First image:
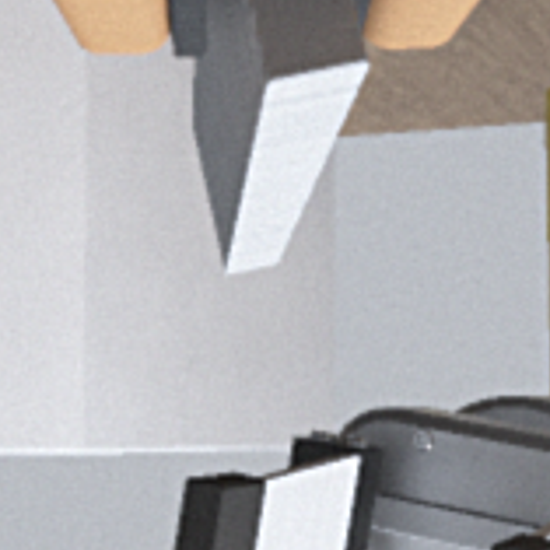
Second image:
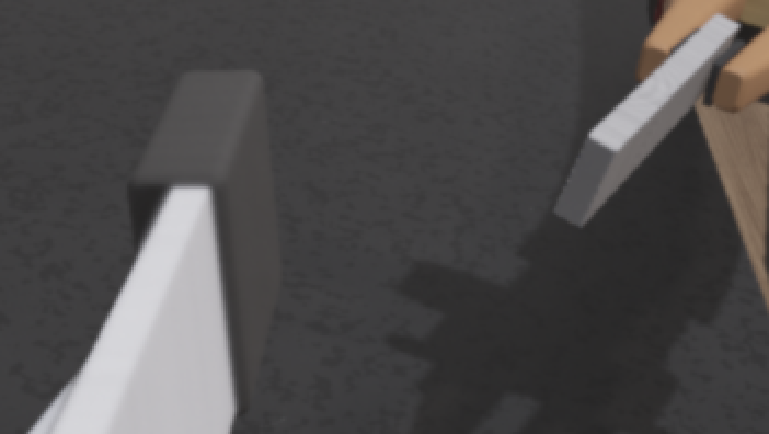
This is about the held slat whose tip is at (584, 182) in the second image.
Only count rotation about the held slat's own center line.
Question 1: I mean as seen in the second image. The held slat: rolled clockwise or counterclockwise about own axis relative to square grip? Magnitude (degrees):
Clockwise, 11°
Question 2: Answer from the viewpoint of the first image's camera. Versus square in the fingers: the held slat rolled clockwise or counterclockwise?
Counterclockwise
